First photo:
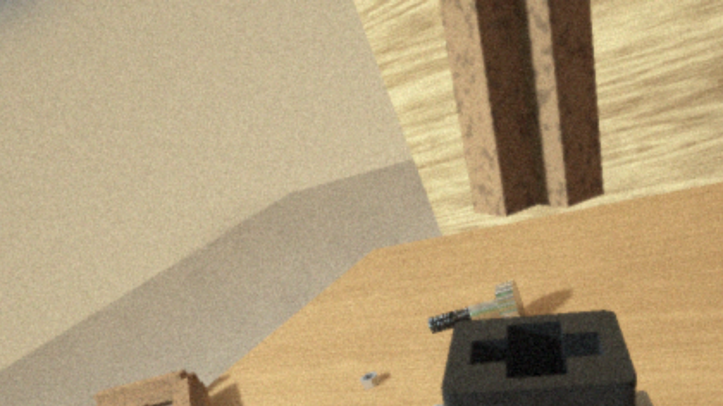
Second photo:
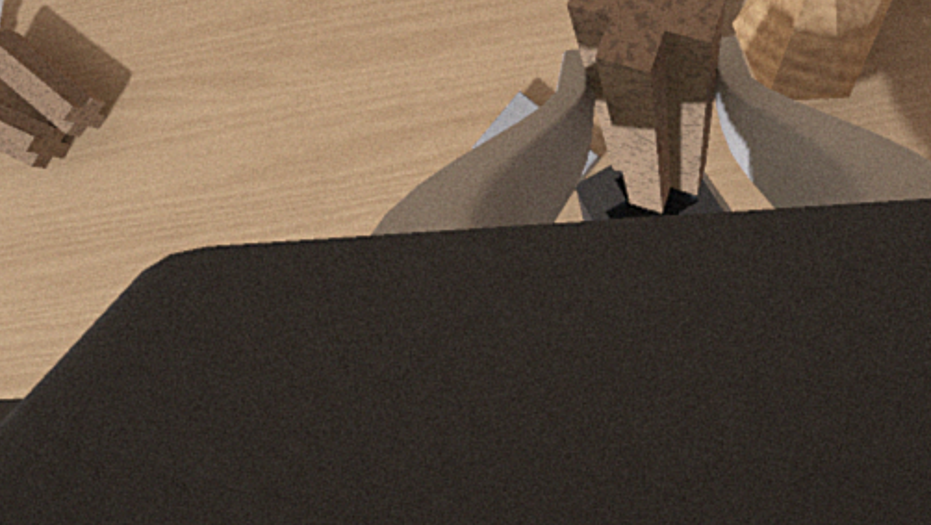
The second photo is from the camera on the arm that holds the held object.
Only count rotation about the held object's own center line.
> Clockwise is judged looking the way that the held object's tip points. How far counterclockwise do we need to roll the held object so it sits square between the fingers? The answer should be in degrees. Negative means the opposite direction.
21.7

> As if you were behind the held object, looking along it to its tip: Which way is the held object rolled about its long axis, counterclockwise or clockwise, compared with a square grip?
clockwise

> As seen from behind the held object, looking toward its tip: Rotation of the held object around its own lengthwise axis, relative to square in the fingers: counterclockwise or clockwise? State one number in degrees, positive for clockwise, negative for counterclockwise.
21.7
